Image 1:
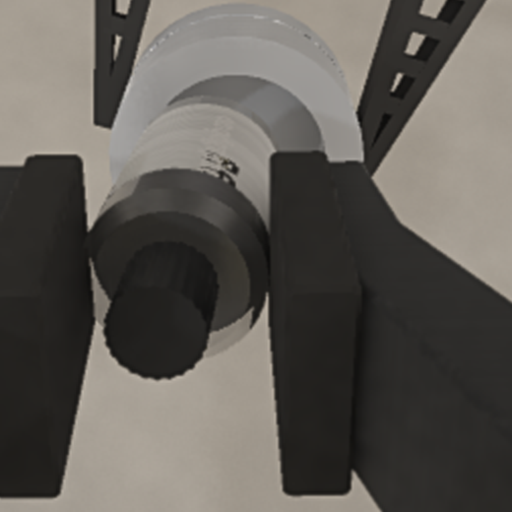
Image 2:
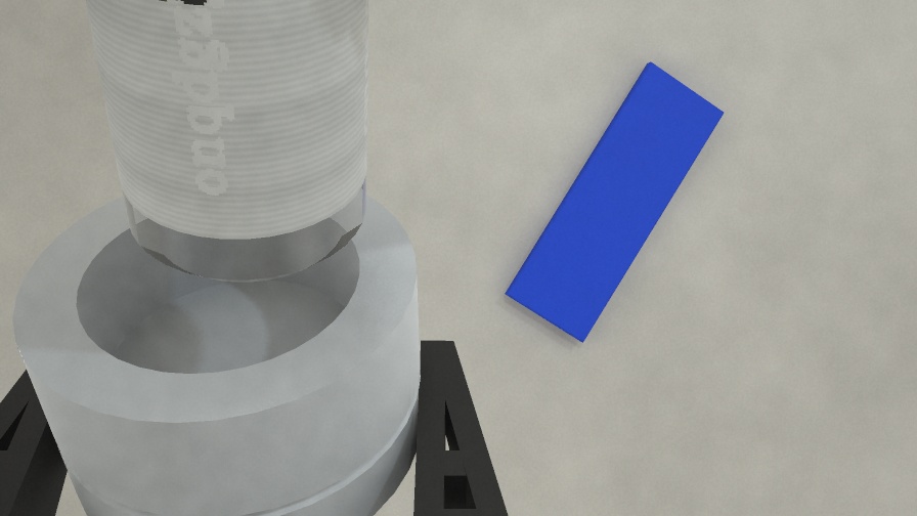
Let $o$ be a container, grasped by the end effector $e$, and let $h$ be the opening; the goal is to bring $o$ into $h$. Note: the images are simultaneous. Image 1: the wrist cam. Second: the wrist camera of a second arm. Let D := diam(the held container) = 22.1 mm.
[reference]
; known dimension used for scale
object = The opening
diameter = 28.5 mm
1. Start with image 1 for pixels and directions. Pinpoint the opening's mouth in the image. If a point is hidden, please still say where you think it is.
(235, 162)
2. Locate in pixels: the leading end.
(209, 163)
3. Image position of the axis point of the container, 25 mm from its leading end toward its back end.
(189, 225)
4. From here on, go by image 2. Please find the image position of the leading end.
(250, 220)
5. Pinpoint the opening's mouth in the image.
(221, 274)
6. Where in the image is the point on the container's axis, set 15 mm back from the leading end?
(239, 82)
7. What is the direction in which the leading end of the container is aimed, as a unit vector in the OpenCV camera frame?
[-0.07, 0.77, 0.63]
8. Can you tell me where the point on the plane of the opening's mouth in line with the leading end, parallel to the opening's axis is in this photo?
(261, 284)
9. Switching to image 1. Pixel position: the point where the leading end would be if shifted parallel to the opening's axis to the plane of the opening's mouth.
(211, 145)
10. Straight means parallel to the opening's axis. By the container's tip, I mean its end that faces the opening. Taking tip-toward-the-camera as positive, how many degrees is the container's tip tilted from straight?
-2 degrees
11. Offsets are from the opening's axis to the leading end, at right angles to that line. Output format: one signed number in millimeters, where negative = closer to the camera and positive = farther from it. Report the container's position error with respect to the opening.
-2
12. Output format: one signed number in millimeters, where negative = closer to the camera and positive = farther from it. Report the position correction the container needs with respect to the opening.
2
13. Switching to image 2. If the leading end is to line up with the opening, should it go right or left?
Left
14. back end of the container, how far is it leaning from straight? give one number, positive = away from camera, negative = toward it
-2°
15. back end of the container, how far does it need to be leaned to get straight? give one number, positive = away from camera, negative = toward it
+2°
